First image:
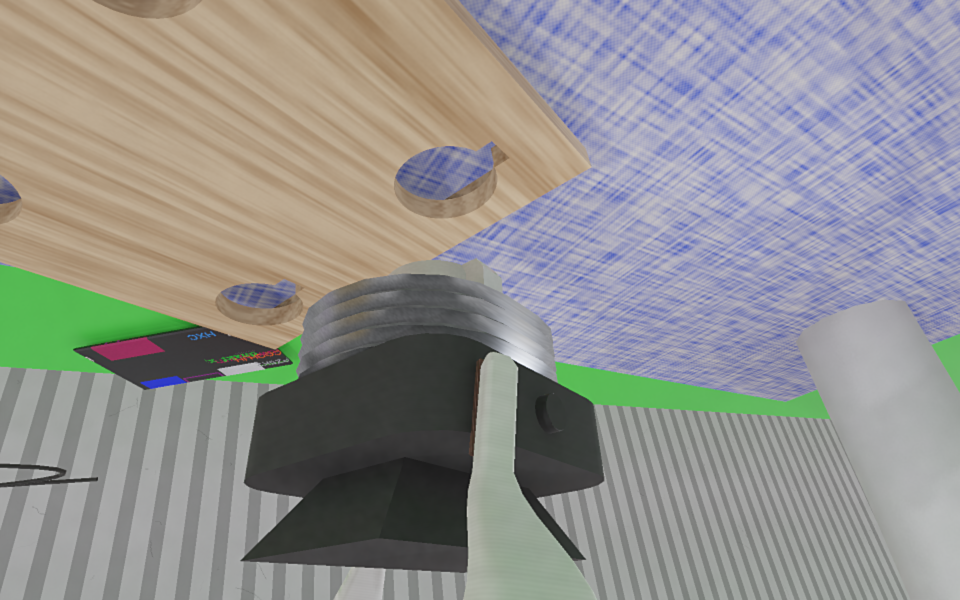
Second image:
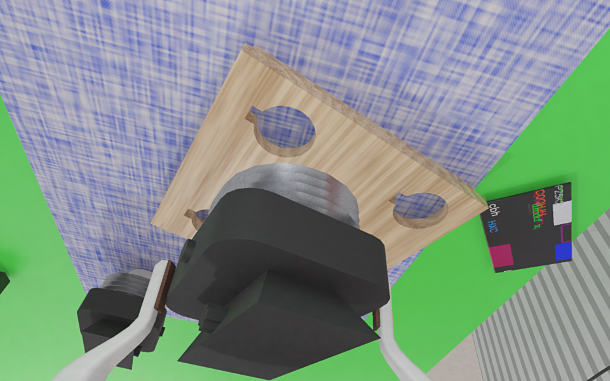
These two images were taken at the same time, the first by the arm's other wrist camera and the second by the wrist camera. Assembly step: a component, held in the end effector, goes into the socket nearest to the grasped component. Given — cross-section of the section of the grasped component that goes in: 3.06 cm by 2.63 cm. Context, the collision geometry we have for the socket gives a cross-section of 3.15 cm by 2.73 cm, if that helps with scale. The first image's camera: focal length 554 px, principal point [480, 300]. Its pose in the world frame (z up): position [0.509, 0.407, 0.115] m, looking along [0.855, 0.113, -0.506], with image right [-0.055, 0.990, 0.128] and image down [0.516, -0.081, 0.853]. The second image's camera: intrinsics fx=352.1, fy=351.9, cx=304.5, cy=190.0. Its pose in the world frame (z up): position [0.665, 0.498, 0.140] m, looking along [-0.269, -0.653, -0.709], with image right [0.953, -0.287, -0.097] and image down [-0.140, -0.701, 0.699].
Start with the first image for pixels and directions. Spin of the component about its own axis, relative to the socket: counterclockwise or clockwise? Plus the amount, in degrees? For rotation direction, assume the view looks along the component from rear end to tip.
counterclockwise, 1°
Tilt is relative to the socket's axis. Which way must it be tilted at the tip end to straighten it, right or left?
left
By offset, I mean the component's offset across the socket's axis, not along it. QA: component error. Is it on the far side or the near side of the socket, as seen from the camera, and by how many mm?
Far side, 2.3 mm
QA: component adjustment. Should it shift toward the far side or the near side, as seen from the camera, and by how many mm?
Near side, 2.3 mm
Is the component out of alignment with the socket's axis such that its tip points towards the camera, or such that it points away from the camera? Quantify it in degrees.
0°
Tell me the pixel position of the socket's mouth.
[446, 185]
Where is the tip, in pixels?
[433, 287]
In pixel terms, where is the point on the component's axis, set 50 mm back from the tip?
[433, 507]
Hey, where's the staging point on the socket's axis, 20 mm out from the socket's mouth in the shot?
[454, 246]
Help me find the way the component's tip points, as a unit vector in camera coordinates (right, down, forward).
[-0.04, -0.86, 0.50]
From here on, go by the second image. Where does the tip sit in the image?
[285, 189]
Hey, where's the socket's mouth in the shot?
[284, 133]
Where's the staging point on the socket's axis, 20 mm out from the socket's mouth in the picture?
[277, 162]
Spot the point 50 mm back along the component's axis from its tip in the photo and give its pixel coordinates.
[269, 317]
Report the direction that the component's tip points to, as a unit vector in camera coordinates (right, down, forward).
[0.06, -0.76, 0.65]
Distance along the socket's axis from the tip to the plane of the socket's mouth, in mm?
29.7 mm
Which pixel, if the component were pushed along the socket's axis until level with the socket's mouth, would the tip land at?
[294, 142]
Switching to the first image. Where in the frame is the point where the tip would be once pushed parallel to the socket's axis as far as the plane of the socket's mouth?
[423, 193]
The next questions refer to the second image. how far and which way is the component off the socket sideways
5.1 mm right
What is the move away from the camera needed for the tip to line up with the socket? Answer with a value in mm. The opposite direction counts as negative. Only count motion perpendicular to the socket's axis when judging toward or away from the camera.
-3.9
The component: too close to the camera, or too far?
Too far
